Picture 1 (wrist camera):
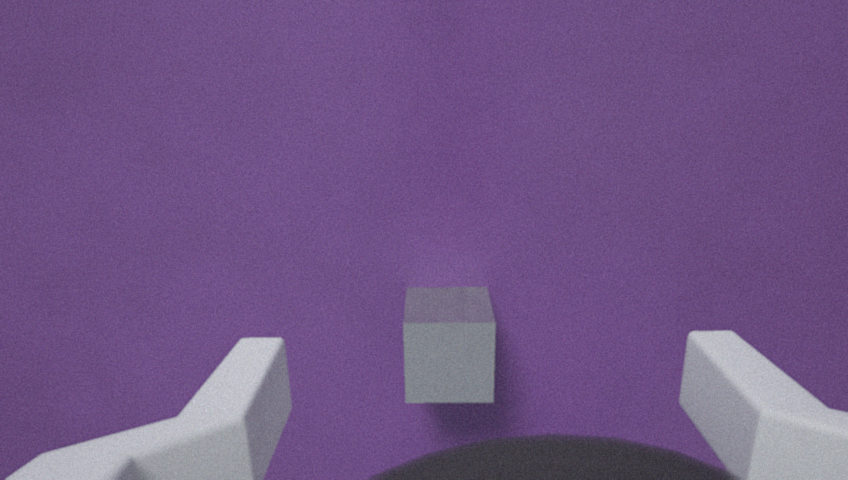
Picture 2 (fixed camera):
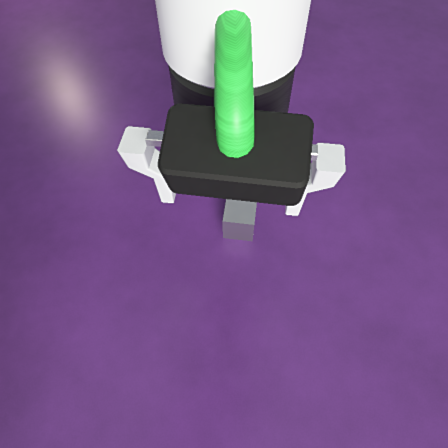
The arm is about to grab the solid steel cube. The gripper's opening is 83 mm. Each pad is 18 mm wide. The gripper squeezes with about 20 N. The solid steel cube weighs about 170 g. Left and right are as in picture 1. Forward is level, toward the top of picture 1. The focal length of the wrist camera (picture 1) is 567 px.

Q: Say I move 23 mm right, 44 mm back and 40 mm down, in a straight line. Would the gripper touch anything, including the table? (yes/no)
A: no

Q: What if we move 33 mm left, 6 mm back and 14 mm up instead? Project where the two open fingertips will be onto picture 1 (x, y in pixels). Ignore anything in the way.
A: [98, 439] and [533, 434]

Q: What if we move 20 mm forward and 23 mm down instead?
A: [304, 250] and [655, 244]
